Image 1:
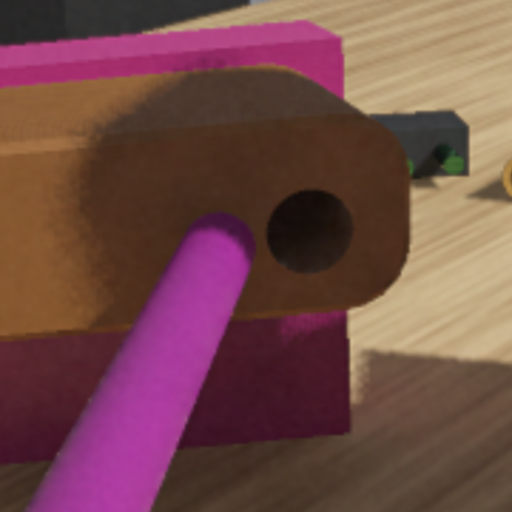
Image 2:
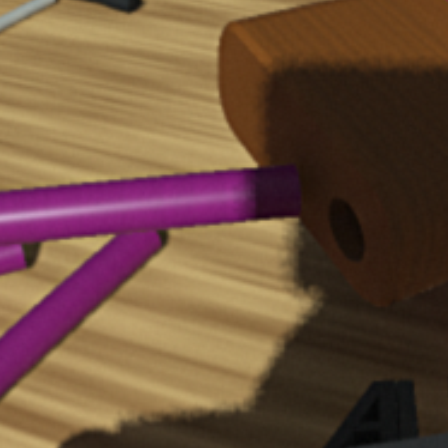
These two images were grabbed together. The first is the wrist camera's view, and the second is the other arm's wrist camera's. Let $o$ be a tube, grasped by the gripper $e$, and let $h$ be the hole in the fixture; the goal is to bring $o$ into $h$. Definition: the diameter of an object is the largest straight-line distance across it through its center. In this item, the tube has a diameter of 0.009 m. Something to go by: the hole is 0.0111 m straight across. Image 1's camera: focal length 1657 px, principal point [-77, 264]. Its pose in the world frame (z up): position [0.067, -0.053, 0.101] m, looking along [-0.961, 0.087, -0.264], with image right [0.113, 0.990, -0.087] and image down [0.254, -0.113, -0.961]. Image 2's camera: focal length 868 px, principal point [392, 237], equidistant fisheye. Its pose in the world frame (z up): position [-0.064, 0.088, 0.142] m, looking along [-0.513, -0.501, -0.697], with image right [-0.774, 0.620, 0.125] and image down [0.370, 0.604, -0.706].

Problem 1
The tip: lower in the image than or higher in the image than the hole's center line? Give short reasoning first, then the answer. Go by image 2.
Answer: Tip at [295, 190], hole at [346, 230]
Gap along the axis ≈ 2.6 mm
Pushed straight in, it lands at [309, 186]
Its miss has a component of 53.4 px up in the image
Scale that way ≈ 6.08 px/mm
Offset = 53.4 / 6.08 = 8.8 mm
Answer: higher
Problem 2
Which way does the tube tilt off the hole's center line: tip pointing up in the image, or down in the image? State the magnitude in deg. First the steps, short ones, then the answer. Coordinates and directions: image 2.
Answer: Tip at [295, 190]
30 mm back along its center line: [115, 207]
If it were straight, that would be at [127, 247]
The difference has a component of 44.3 px up in the image
At about 6.27 px/mm, that's 44.3 / 6.27 = 7.1 mm
Its tail end leans asin(7.1 / 30) = 14° that way, so its tip points down in the image
Answer: down, 14 deg
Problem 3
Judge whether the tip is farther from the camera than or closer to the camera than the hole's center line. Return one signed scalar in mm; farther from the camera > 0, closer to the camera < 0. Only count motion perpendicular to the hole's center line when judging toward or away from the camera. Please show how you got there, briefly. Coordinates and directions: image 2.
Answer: Image 2: tip at [295, 190], hole at [346, 230]
Image 1: tip at [219, 247], hole at [309, 231]
Let g be the gap along the axis, d the offset away from image 2's camera, and s the offset downward in image 2
s ≈ -8.8 mm
In image 2 it looks 5.7 mm out along the axis: 0.91 g + 0.42 d + 0.01 s = 5.7
In image 1 it looks 9.1 mm across the axis (down is positive): 0.99 d - 0.12 s = 9.1
Solving: g = 2.6 mm, d = 8.1 mm
Answer: 8.1
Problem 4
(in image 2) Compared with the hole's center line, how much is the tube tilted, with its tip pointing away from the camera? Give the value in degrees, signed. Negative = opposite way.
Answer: -13
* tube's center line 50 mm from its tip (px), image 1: [150, 387]
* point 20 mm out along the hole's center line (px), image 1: [352, 274]
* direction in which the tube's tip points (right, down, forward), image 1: [0.30, -0.28, 0.91]
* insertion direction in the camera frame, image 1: [-0.02, -0.26, 0.96]
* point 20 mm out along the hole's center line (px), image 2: [233, 270]
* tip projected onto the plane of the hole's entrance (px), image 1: [215, 241]
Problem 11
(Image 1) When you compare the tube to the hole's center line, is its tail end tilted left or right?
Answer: left
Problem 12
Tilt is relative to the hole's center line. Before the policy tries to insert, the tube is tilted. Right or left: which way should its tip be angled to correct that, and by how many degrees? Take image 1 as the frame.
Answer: Left, 18 degrees
